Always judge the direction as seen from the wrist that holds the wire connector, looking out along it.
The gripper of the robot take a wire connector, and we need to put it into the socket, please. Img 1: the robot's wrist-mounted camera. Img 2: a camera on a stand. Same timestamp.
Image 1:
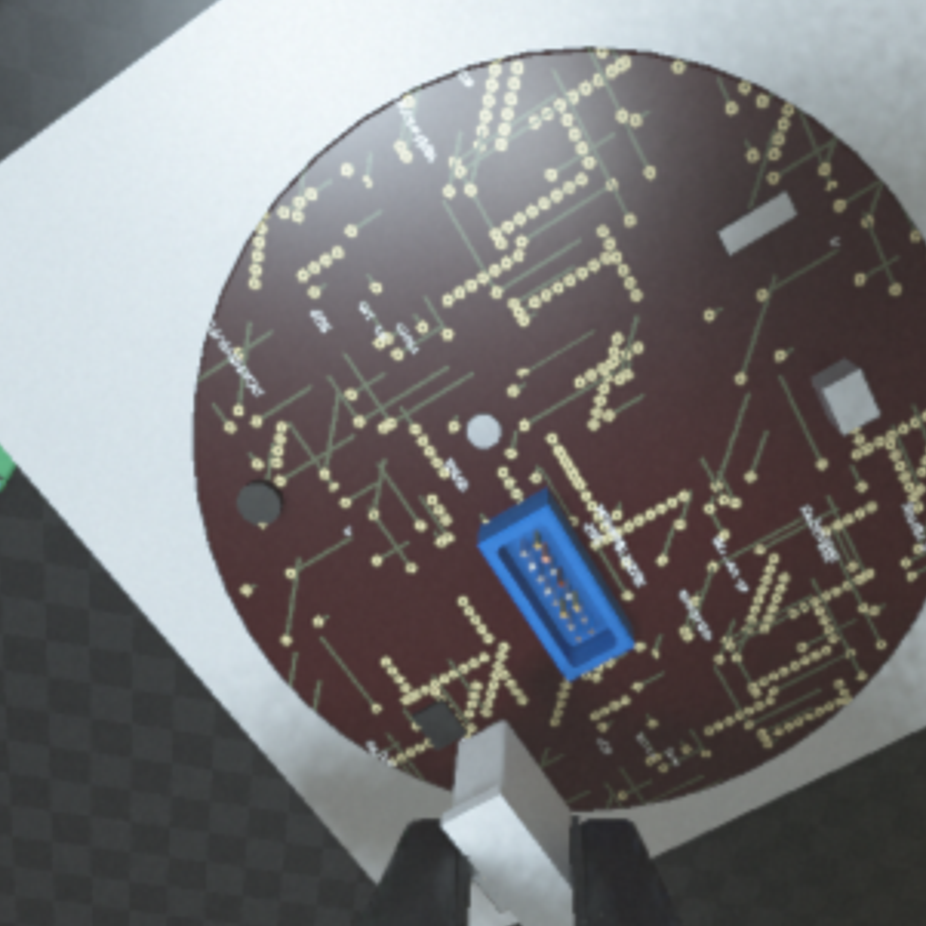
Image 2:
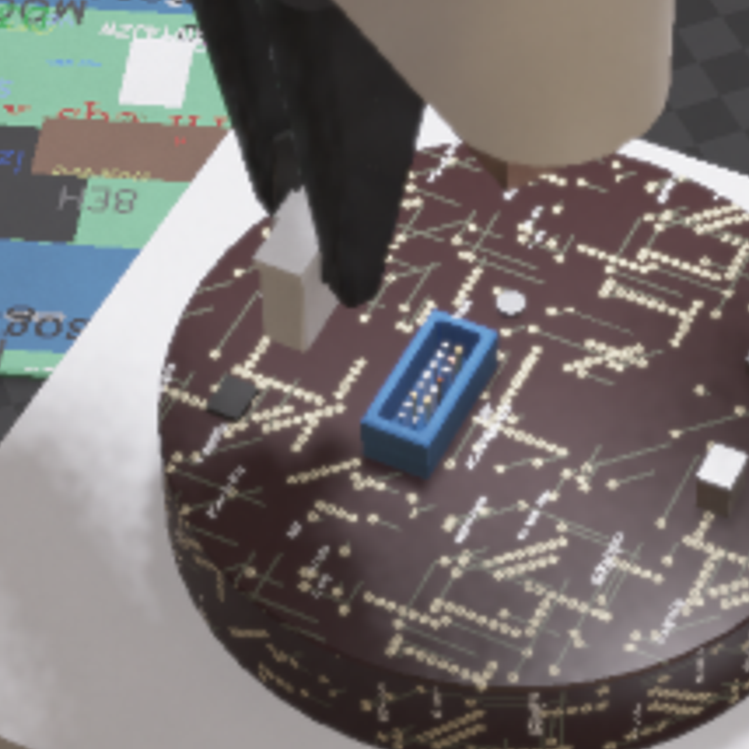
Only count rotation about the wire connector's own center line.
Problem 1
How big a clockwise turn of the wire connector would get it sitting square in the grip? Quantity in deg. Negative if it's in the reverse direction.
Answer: +32
